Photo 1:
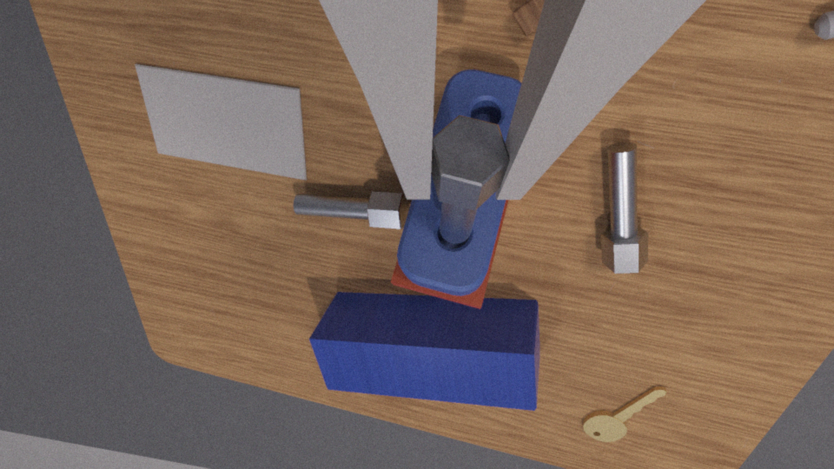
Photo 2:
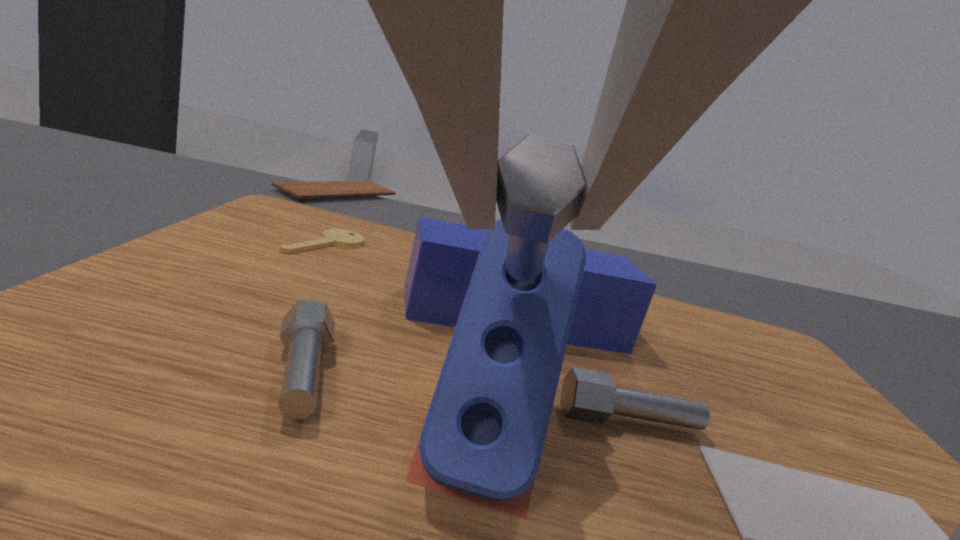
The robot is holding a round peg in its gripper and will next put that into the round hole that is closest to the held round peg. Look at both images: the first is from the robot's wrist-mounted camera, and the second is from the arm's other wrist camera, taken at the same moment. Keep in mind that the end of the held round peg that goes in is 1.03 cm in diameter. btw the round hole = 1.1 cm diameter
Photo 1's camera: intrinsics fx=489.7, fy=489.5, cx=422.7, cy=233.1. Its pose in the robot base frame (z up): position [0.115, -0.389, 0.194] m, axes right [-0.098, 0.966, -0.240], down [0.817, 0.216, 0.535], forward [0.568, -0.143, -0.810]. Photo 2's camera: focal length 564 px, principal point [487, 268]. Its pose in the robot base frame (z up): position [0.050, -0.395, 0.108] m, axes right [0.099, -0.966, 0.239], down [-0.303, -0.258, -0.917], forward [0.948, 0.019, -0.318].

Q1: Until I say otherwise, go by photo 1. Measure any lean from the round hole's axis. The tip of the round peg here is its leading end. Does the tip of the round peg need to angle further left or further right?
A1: Further right
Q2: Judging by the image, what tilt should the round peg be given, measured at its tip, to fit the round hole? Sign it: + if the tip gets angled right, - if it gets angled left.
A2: 4°
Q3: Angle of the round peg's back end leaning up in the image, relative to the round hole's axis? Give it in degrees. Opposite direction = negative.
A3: 6
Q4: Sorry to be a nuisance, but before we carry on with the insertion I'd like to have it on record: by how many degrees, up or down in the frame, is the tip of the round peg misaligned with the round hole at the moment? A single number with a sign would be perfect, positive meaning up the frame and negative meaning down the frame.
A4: -6°
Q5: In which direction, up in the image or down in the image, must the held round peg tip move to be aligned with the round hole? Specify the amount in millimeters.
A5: 0.0 mm
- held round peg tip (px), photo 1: [455, 228]
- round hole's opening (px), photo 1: [453, 232]
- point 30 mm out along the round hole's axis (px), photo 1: [453, 209]
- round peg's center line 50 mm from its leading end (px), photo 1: [468, 157]
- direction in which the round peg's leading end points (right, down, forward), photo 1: [0.00, 0.32, 0.95]
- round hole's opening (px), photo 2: [524, 272]
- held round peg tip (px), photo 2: [524, 264]
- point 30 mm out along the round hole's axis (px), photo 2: [539, 221]
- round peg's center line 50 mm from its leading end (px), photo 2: [539, 182]
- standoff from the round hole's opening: 5.4 mm
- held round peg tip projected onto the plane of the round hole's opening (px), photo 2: [521, 272]
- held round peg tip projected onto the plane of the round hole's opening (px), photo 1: [455, 232]
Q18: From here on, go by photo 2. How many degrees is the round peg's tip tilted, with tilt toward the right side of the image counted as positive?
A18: 2°
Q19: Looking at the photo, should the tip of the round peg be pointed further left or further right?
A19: It should be pointed further left.
